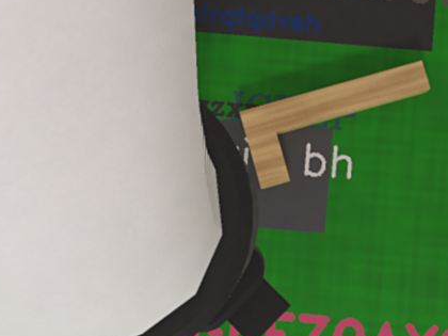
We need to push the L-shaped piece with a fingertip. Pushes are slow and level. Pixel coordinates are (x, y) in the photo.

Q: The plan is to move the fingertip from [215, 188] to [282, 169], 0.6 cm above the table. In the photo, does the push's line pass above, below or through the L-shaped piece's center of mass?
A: Below it

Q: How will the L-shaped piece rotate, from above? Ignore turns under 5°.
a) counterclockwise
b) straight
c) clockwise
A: a
